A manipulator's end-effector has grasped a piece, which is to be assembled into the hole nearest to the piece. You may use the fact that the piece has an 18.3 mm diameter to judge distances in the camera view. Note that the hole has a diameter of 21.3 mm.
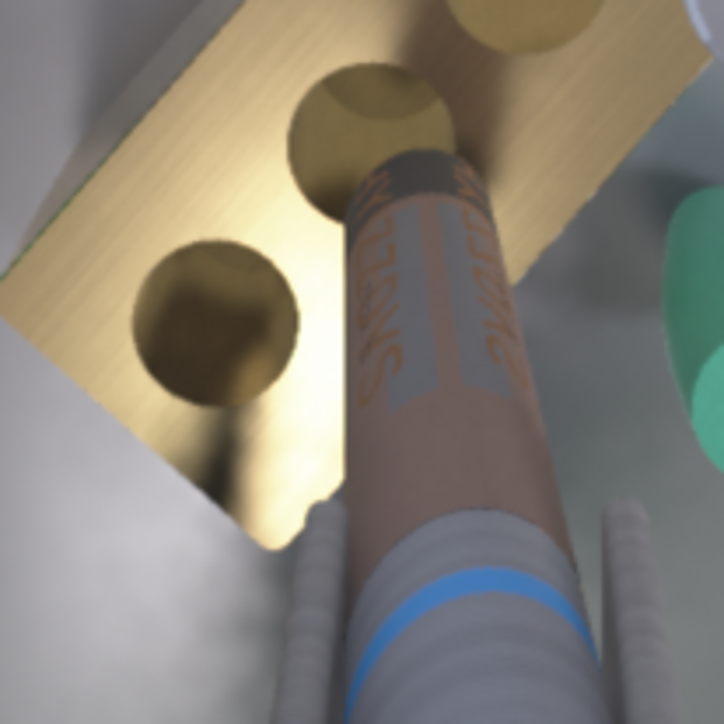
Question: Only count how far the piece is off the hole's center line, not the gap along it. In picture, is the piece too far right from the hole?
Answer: Yes
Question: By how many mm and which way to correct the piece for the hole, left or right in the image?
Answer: 7.0 mm left
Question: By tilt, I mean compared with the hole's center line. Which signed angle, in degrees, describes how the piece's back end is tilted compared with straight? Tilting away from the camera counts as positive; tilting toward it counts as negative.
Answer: -8°
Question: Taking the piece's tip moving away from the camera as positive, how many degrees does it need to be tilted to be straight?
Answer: -8°
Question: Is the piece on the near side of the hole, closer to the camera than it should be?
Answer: No
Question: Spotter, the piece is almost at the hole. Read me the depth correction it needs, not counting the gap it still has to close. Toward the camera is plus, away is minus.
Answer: +6.8 mm
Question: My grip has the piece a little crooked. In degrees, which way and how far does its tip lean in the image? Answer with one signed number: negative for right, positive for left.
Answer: 7°
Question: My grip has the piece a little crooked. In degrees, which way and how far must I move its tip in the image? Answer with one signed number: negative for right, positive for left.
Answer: -7°
